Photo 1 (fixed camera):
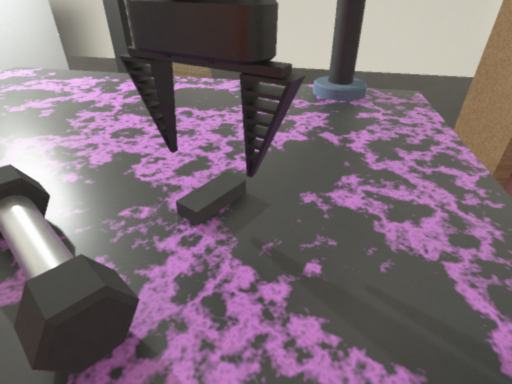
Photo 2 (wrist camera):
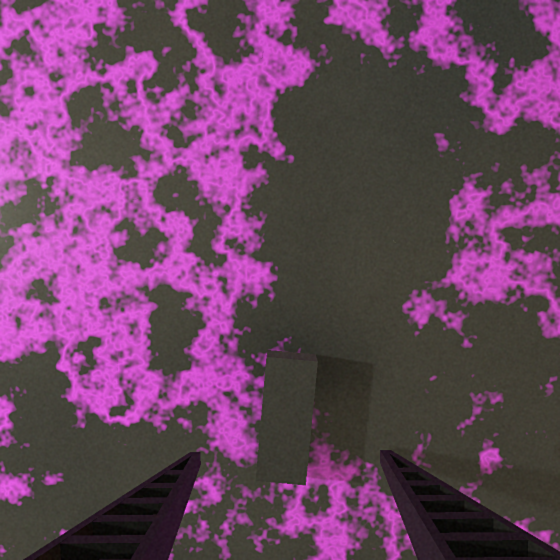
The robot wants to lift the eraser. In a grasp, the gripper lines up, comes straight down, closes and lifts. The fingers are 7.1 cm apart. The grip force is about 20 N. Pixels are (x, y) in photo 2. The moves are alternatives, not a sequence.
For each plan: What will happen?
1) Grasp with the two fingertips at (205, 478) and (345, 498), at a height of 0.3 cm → The fingers miss it, and close on air.
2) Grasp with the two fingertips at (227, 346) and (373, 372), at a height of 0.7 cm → It's held firmly, and lifts cleanly.
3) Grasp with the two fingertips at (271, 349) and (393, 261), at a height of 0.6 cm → A finger hits the eraser on the way in.
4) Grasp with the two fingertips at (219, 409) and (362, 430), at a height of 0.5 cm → It's held firmly, and lifts cleanly.
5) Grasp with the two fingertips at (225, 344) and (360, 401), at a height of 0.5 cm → It's held firmly, and lifts cleanly.
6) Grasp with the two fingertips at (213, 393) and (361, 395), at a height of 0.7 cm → It's held firmly, and lifts cleanly.
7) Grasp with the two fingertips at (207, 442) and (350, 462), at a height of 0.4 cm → It's held firmly, and lifts cleanly.
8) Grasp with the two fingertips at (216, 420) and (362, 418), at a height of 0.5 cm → It's held firmly, and lifts cleanly.
